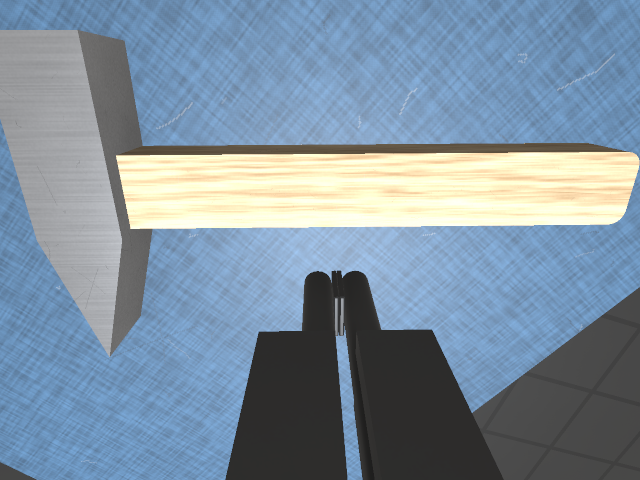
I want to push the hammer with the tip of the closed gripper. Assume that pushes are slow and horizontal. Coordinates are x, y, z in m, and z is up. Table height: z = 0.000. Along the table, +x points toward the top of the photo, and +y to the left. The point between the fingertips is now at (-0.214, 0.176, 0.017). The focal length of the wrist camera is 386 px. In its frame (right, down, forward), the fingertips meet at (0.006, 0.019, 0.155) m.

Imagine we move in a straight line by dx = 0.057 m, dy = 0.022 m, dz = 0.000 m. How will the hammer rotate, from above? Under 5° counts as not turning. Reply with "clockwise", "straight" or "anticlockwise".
anticlockwise

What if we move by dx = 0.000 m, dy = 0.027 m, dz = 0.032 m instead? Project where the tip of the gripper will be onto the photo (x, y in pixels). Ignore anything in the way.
(256, 337)

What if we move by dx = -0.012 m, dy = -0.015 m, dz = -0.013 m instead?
(368, 297)
